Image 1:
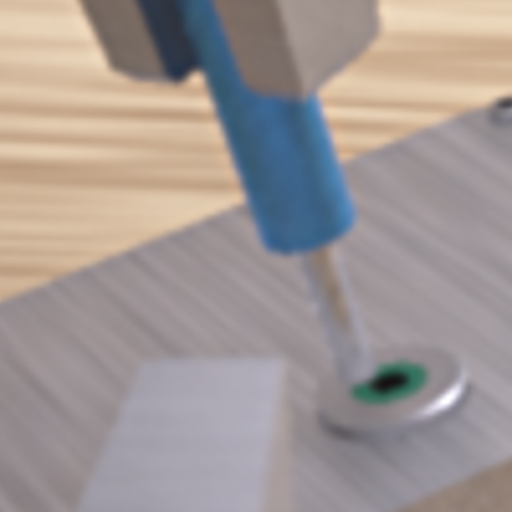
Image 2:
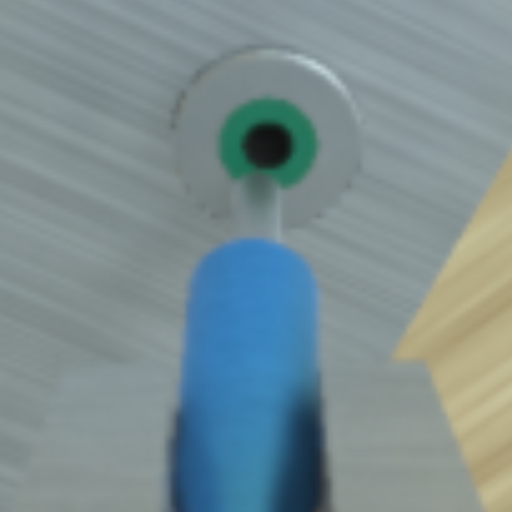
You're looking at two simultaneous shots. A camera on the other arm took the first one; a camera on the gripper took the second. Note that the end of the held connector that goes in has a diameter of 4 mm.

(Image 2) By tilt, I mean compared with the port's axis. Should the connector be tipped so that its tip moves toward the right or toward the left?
Its tip should move toward the left.
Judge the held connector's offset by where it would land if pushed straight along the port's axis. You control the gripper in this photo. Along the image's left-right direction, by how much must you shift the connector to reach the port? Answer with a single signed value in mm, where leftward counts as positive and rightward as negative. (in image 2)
-1 mm
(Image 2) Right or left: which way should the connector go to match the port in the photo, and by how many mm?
Right, 1 mm
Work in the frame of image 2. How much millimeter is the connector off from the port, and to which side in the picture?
1 mm to the left
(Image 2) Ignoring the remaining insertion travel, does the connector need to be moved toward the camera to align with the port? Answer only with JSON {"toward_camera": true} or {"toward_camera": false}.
{"toward_camera": true}
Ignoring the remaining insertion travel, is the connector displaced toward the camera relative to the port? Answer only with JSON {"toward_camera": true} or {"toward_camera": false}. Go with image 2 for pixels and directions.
{"toward_camera": false}
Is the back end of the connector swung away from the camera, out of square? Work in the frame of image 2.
Yes
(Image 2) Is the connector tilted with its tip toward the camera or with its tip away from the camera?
It's tilted 4° with its tip toward the camera.
